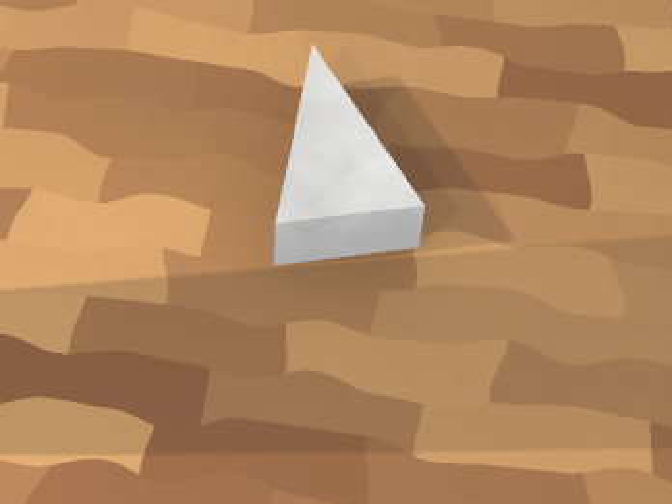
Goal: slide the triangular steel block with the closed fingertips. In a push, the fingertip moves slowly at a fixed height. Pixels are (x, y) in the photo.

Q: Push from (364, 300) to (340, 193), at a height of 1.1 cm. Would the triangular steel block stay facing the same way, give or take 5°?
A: Yes
